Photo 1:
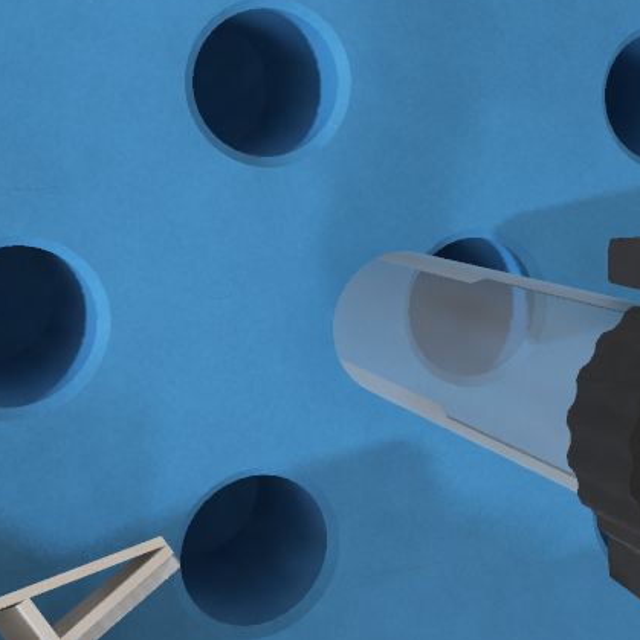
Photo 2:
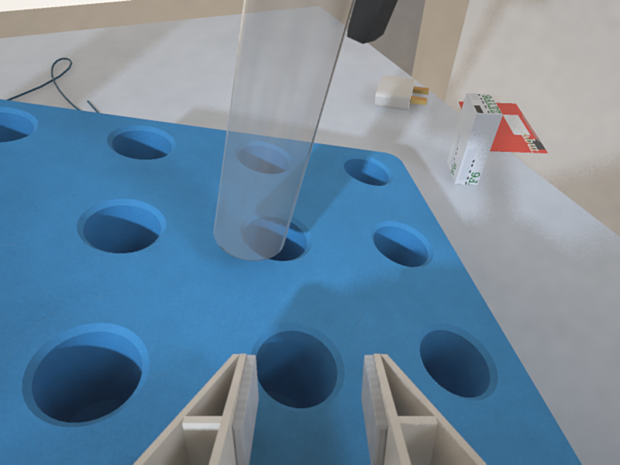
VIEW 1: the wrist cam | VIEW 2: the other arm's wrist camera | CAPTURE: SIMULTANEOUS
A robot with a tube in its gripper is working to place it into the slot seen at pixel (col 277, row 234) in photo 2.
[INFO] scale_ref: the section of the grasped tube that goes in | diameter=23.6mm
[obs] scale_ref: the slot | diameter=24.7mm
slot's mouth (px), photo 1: [477, 307]
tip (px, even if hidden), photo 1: [399, 323]
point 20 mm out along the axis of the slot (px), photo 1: [529, 323]
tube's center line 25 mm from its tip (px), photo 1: [464, 345]
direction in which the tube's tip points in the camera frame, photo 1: [-0.46, 0.00, 0.89]
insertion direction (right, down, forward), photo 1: [-0.46, 0.00, 0.89]
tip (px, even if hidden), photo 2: [249, 236]
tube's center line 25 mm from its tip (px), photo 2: [262, 175]
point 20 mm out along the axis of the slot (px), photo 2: [288, 193]
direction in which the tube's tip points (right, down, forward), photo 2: [-0.25, 0.73, 0.64]
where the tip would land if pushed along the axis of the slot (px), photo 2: [244, 259]
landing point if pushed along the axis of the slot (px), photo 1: [375, 314]

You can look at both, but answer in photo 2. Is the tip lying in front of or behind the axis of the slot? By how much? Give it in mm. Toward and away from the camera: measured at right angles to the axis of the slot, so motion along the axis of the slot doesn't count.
16.7 mm in front

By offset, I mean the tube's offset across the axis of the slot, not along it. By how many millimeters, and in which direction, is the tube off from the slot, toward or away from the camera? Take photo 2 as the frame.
16.7 mm toward the camera

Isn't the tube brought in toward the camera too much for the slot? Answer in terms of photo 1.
Yes
